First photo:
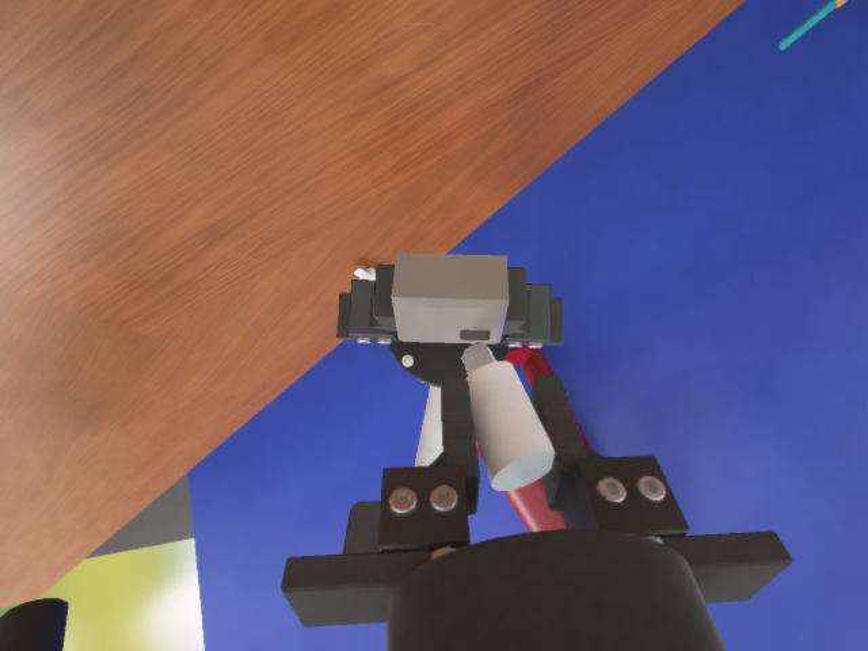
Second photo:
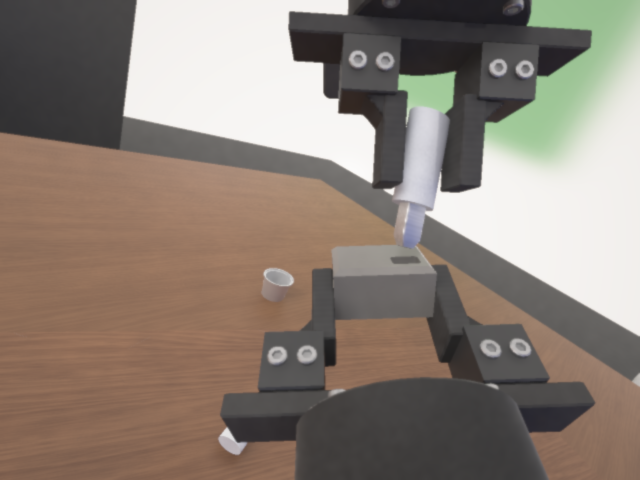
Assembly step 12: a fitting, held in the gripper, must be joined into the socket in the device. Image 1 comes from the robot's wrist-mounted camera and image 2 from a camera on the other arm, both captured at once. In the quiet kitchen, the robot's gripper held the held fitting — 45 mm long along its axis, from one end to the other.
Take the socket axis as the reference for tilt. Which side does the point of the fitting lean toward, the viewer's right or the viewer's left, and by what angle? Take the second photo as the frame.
The viewer's left, 7°

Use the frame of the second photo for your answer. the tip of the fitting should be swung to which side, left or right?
right

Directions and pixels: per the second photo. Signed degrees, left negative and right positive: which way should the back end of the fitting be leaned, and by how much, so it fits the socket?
-7°

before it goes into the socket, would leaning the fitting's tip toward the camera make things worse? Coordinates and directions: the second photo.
yes

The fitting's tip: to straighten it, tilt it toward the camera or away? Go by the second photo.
Away, by 25°.
